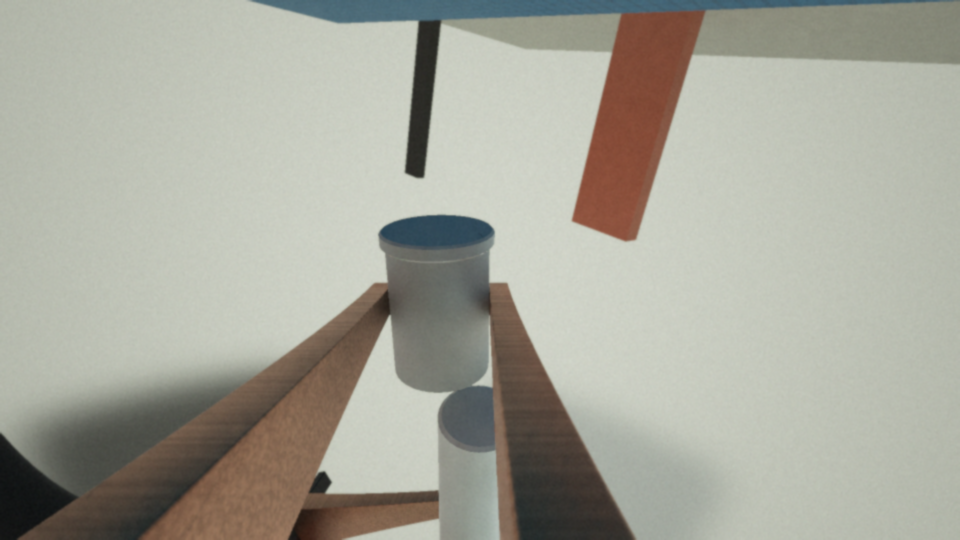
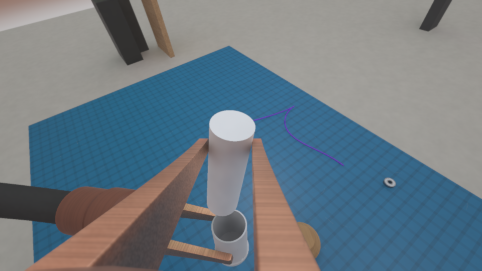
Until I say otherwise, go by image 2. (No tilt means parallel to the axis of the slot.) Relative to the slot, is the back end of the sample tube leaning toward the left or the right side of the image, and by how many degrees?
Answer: Toward the right side, 8 degrees
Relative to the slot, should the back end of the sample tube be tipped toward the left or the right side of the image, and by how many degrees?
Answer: Toward the left side, 8 degrees
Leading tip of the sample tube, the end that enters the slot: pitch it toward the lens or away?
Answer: Toward the lens
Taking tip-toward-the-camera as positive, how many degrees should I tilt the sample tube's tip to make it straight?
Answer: 6 degrees
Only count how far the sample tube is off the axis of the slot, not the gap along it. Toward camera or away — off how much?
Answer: 15.7 mm away from the camera.
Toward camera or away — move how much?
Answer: 15.7 mm toward the camera.
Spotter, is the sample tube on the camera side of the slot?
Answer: No
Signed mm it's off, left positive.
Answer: 3.5 mm
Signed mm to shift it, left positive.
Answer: -3.5 mm
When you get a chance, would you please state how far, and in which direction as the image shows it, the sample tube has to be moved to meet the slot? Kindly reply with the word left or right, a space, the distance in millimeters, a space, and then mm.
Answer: right 3.5 mm
